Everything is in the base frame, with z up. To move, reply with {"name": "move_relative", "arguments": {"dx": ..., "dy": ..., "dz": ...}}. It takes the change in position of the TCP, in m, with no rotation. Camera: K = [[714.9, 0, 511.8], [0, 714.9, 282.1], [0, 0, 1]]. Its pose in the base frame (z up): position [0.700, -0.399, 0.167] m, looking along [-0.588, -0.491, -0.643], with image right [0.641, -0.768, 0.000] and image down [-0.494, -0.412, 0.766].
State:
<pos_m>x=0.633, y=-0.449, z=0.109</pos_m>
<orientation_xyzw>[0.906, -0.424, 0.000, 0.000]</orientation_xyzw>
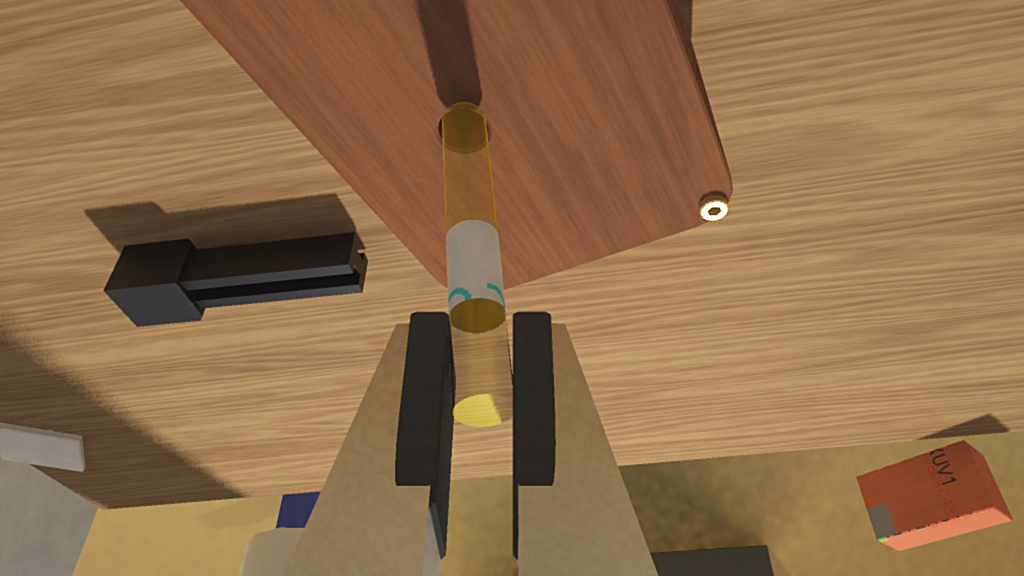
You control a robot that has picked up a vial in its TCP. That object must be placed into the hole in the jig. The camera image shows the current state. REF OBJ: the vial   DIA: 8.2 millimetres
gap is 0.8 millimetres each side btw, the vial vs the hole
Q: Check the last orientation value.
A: [0.906, -0.424, 0.000, 0.000]
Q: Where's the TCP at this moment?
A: x=0.633, y=-0.449, z=0.109
